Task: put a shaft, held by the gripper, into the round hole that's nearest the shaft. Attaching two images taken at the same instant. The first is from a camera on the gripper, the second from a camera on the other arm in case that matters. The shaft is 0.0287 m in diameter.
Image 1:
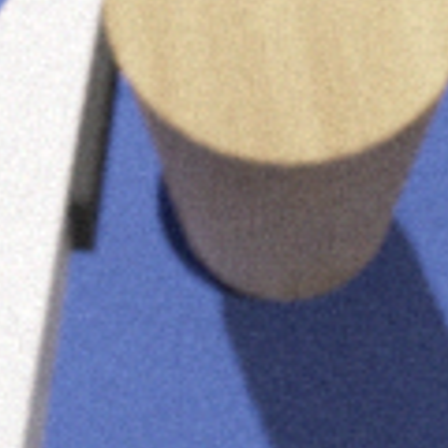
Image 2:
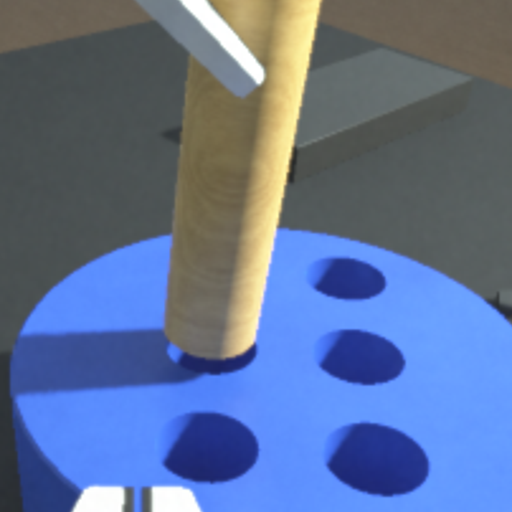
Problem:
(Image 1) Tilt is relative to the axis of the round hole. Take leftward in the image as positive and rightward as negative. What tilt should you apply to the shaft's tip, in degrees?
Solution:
-2°

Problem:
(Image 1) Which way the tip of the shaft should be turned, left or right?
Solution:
It should be turned to the right.

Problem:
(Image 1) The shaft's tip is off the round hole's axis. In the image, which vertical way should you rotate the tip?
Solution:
Up

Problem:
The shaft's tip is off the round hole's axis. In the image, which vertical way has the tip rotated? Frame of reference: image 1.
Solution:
Down
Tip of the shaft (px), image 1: (286, 195)
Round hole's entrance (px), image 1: (258, 197)
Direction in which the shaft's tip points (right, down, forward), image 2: [-0.08, 0.74, 0.67]

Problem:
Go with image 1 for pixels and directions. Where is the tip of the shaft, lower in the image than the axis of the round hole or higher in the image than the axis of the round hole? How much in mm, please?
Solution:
Lower, 0.5 mm
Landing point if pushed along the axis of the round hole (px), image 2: (207, 353)
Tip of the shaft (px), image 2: (209, 328)
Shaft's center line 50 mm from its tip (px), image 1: (287, 123)
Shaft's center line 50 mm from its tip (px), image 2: (230, 182)
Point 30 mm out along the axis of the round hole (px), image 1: (246, 175)
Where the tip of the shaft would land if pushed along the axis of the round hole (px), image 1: (288, 201)
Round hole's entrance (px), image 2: (211, 346)

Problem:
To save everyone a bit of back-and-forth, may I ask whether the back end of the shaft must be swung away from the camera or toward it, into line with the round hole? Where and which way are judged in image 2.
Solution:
Away

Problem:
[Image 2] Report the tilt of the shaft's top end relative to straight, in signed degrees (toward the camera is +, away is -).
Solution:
+3°
